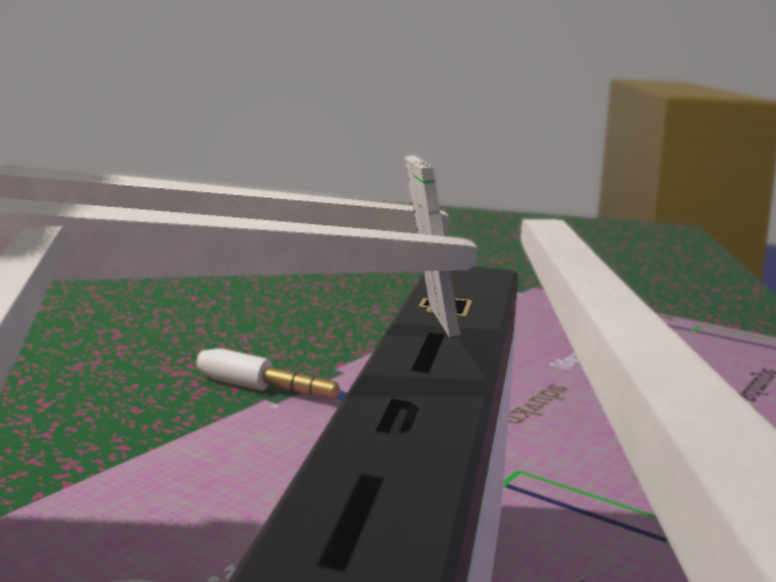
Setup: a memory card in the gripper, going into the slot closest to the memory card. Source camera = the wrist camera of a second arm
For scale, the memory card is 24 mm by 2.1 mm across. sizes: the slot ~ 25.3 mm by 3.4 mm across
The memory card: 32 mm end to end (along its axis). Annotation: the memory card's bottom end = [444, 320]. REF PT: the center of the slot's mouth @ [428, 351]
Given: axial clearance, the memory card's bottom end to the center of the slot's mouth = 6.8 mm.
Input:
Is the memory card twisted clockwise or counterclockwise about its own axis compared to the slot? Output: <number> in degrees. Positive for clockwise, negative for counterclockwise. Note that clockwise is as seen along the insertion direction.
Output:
-16
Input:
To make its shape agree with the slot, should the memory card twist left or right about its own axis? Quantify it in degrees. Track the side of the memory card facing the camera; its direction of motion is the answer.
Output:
Left, 16°
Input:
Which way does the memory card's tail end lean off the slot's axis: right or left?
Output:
Left
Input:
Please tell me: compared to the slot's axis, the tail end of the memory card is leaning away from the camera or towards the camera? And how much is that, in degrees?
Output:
0°
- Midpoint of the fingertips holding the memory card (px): [459, 236]
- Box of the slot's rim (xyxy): [410, 332, 445, 373]
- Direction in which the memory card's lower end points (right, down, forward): [0.18, 0.98, 0.10]
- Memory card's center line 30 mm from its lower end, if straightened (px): [455, 169]
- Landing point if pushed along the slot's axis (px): [441, 353]
